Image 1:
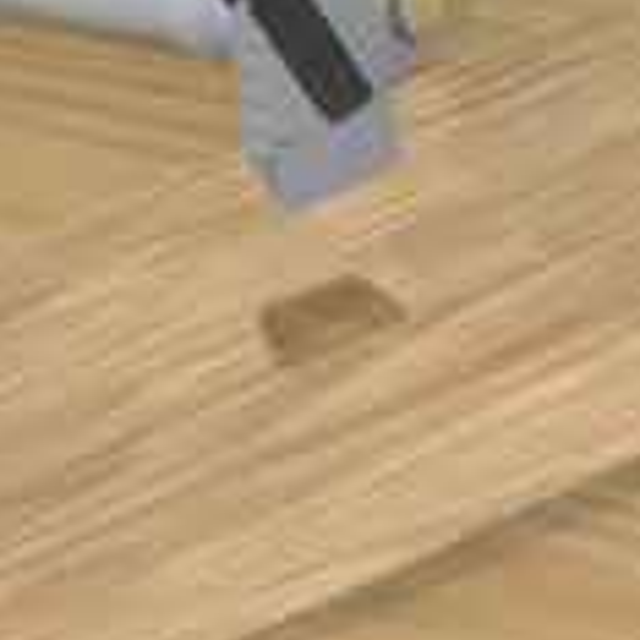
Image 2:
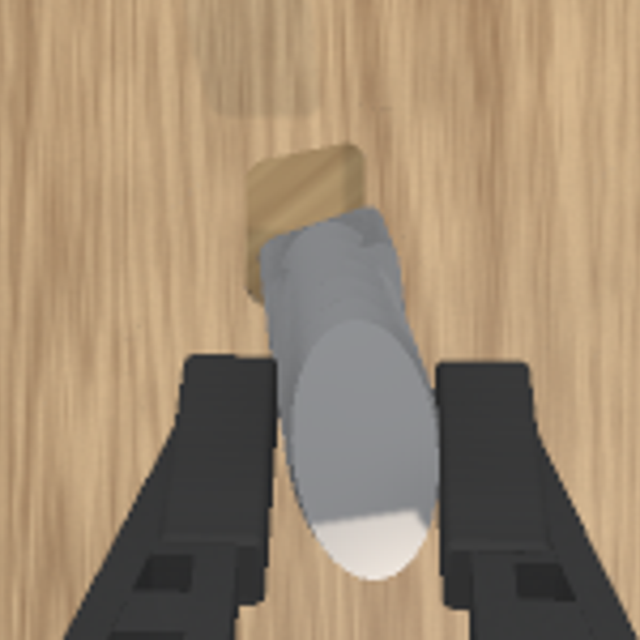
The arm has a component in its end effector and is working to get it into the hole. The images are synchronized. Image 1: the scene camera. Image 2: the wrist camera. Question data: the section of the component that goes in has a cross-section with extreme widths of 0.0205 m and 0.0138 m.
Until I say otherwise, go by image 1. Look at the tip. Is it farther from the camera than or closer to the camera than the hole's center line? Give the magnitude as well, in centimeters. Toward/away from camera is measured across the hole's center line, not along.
Farther, 0.10 cm

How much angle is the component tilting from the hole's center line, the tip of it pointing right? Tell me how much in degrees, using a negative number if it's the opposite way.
-3

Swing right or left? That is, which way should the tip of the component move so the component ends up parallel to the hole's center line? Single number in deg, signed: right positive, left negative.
+3

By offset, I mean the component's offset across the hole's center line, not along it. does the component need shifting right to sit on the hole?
no

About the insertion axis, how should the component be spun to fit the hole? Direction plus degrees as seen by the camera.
CW 6°

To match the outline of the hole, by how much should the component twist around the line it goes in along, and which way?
Clockwise, 6°.
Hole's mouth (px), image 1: (327, 318)
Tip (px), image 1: (321, 168)
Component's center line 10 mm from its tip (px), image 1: (315, 115)
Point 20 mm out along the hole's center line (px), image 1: (309, 219)
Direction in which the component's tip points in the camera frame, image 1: [0.02, 0.81, 0.59]
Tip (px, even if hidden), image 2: (329, 306)
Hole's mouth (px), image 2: (305, 231)
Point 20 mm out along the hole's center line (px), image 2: (321, 301)
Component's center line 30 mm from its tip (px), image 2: (362, 437)
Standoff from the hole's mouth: 2.85 cm
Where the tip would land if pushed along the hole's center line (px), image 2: (306, 205)
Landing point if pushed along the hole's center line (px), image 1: (346, 310)

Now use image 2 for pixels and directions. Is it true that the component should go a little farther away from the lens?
Yes

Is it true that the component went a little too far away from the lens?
No
